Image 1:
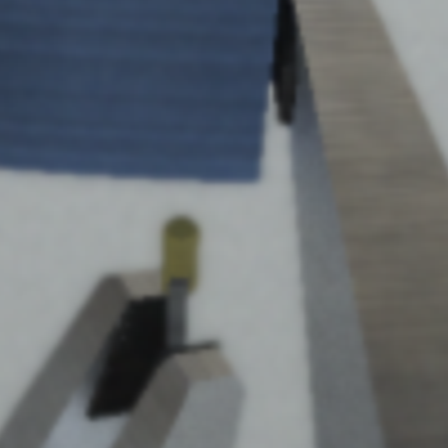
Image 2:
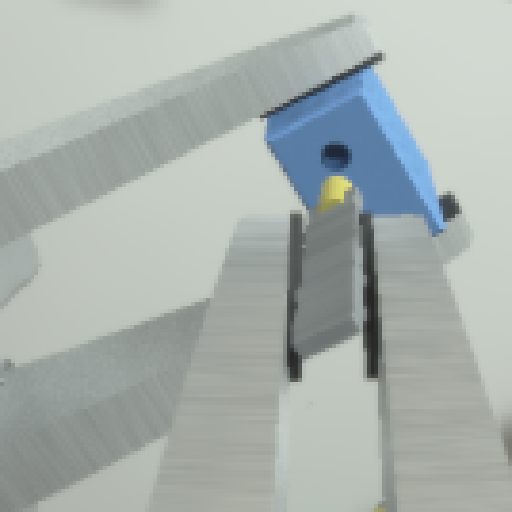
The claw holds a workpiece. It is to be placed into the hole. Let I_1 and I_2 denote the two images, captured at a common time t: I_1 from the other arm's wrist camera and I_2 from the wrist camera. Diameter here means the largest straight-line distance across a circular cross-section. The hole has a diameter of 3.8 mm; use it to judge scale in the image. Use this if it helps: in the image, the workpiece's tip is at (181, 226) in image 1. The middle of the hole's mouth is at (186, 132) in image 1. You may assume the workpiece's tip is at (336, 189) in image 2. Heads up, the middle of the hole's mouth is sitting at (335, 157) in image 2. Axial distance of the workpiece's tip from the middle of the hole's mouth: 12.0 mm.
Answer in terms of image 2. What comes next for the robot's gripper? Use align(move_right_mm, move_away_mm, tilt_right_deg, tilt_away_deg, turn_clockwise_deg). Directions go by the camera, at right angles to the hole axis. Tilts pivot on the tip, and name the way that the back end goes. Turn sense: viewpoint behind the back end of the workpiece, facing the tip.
align(0.0, 0.0, 2, 0, 0)
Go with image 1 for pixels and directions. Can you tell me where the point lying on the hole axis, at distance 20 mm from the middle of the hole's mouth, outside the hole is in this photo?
(178, 282)
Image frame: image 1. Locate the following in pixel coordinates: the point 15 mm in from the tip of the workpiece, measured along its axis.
(177, 330)
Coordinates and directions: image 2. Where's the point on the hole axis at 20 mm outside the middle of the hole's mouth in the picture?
(336, 214)
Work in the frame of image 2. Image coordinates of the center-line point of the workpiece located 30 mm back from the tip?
(329, 300)
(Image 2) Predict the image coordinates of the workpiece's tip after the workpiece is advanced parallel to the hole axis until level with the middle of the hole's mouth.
(335, 157)
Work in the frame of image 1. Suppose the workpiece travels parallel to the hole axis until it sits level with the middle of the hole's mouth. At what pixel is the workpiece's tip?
(186, 132)
